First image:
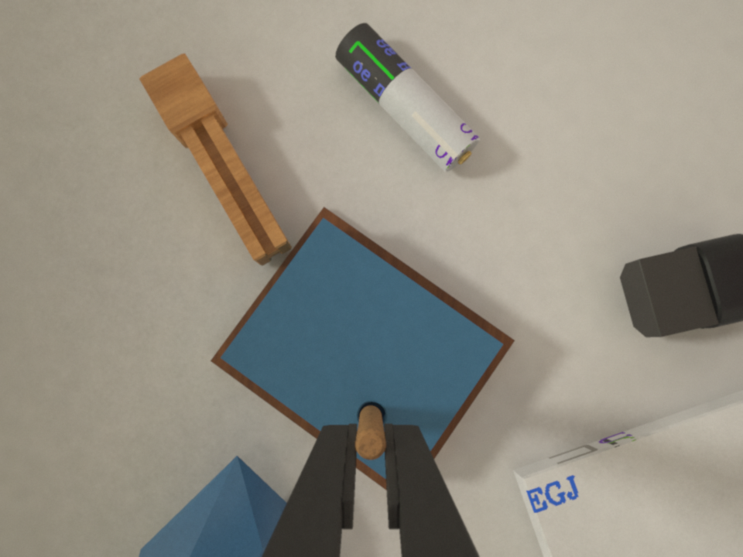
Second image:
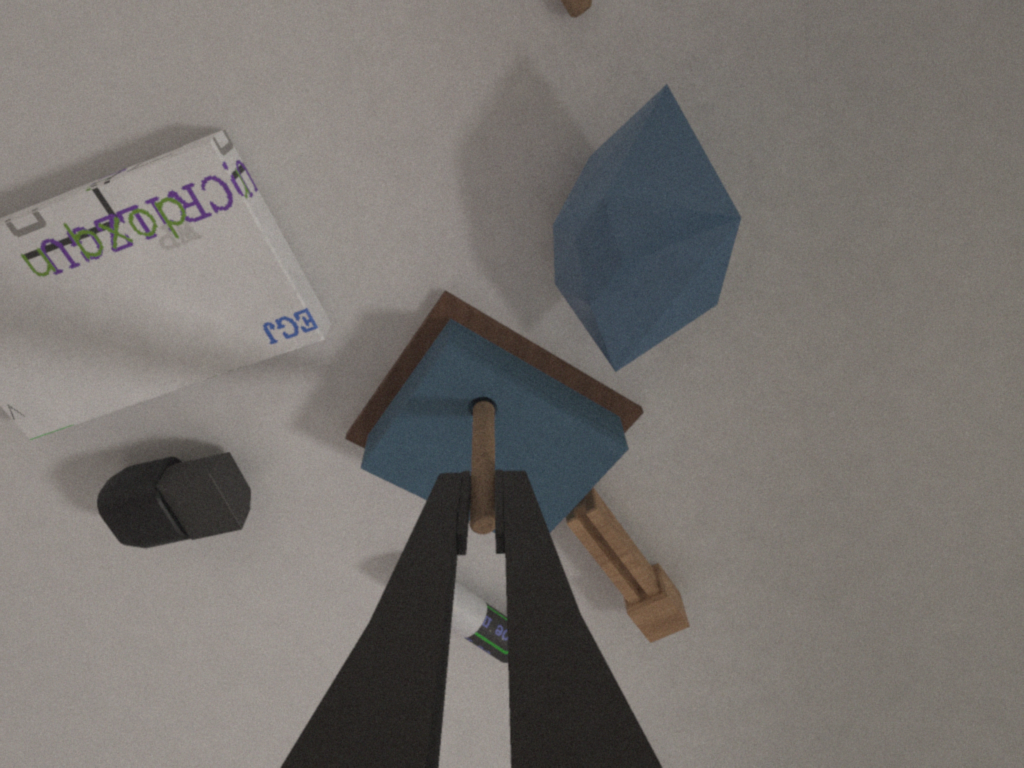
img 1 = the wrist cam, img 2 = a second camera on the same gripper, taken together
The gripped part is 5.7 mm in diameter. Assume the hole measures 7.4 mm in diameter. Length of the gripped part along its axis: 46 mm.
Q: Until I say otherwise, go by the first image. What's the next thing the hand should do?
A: It's lined up and straight, so push it straight in.
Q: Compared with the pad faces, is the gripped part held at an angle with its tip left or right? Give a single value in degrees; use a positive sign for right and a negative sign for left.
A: 0
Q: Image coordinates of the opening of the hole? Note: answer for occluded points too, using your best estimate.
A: (372, 415)
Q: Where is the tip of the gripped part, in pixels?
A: (370, 416)
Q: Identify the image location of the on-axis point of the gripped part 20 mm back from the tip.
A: (370, 426)
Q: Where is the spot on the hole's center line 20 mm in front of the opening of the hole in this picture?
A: (372, 425)
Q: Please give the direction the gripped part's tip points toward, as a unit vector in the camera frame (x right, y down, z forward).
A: [0.00, 0.12, 0.99]
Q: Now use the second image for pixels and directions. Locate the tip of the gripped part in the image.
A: (483, 408)
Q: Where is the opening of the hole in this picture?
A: (482, 408)
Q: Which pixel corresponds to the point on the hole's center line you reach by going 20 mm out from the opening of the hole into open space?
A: (482, 453)
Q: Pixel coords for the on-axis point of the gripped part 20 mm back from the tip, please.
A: (483, 453)
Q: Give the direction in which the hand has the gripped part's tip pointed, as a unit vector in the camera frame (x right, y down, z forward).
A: [-0.03, -0.52, 0.85]
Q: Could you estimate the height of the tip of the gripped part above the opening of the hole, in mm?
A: 0.2
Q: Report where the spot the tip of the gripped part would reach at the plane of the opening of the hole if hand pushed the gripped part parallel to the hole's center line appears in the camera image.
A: (483, 408)
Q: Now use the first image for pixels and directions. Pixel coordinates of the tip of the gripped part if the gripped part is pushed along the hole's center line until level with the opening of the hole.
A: (370, 416)
